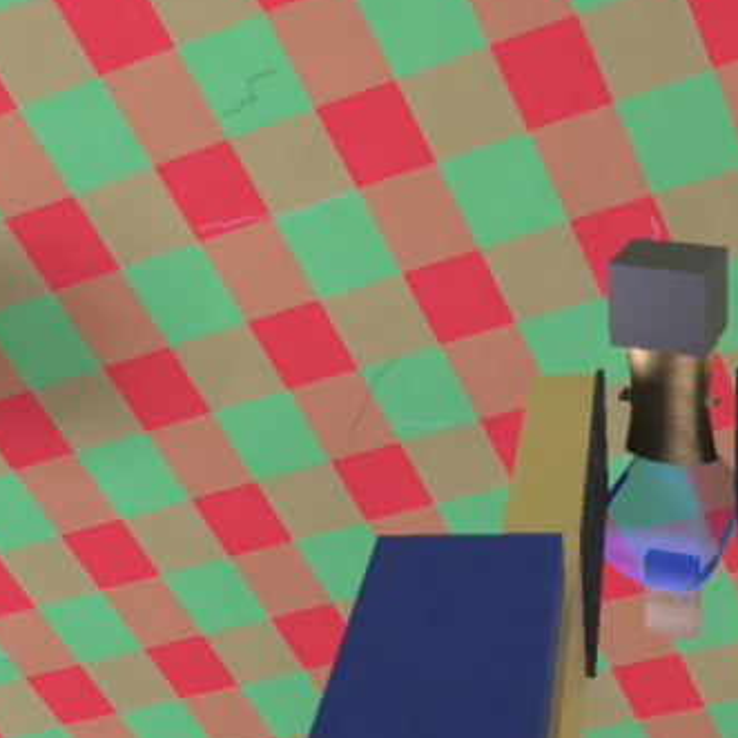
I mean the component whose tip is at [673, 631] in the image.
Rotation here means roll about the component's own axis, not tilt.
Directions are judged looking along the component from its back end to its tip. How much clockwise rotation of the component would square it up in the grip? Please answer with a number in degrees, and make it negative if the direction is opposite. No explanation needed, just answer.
-18
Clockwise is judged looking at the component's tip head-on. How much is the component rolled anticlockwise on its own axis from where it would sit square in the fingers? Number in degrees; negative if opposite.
18
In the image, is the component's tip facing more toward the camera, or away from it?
away
